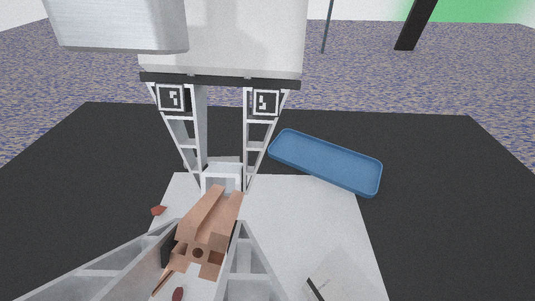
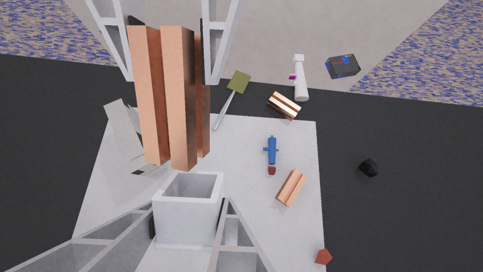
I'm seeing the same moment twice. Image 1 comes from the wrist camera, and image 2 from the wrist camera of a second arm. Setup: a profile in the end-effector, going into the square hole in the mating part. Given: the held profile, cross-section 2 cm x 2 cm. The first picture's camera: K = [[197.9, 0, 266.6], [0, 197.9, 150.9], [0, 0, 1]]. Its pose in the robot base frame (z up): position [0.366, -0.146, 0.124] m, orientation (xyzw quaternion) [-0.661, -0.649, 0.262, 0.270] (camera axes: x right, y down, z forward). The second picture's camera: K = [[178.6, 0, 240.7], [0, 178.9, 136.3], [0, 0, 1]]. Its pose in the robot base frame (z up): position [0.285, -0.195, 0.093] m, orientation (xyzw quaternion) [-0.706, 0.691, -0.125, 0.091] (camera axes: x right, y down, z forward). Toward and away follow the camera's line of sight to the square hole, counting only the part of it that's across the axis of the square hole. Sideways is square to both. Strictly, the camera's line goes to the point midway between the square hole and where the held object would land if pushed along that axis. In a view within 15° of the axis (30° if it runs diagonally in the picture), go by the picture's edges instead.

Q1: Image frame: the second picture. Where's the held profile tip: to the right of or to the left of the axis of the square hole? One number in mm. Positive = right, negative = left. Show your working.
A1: Leading end at (180, 156), square hole at (192, 184)
Gap along the axis ≈ 12.6 mm
Pushed straight in, it lands at (181, 181)
Its miss has a component of 10.7 px left
Scale that way ≈ 2.23 px/mm
Offset = 10.7 / 2.23 = 4.8 mm
Answer: -4.8
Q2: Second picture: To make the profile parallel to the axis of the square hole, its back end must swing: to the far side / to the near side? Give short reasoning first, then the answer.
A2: If it were straight, the profile would be seen about 68° from end-on
It's seen about 63° from end-on
Its back end leans 68 - 63 = 5° to the near side, so its leading end points to the far side
Answer: Far side
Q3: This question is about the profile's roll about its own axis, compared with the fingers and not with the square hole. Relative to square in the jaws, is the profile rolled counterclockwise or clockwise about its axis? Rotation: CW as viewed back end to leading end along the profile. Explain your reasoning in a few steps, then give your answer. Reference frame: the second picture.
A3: Across its leading end, its midline runs from (161, 152) to (200, 160)
Square in the fingers, that would run from (158, 155) to (202, 158)
So it's rolled about 14° clockwise
Answer: Clockwise
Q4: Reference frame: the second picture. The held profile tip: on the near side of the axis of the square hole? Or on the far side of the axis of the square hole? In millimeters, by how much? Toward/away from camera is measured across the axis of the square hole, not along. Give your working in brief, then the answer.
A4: The second picture: leading end at (180, 156), square hole at (192, 184)
The first picture: leading end at (225, 202), square hole at (220, 191)
Let g be the gap along the axis, d the offset away from the second picture's camera, and s the offset to the right in the second picture
s ≈ -4.8 mm
In the second picture it looks 12.7 mm out along the axis: 0.86 g + 0.51 d + 0.02 s = 12.7
In the first picture it looks 6.1 mm across the axis (right is positive): 0.7 d - 0.72 s = 6.1
Solving: g = 12.6 mm, d = 3.8 mm
Answer: Far side, 3.8 mm
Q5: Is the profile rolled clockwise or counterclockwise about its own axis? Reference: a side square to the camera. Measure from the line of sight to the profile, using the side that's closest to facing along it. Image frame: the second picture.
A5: Clockwise
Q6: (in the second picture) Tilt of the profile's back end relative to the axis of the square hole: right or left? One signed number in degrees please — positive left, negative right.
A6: 0
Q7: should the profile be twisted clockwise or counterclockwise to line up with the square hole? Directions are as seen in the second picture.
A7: counterclockwise
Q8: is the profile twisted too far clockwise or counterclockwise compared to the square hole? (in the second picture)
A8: clockwise
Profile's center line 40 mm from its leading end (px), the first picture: (205, 238)
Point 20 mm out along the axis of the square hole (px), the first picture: (213, 204)
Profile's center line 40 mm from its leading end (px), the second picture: (174, 62)
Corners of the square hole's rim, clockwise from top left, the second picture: (178, 172), (217, 174), (210, 198), (160, 196)
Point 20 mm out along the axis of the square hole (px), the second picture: (190, 143)
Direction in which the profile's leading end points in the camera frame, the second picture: [-0.07, 0.93, 0.35]
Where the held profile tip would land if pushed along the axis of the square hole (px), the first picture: (228, 194)
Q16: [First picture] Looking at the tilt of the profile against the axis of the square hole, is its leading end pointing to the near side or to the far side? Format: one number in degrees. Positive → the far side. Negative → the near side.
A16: 4
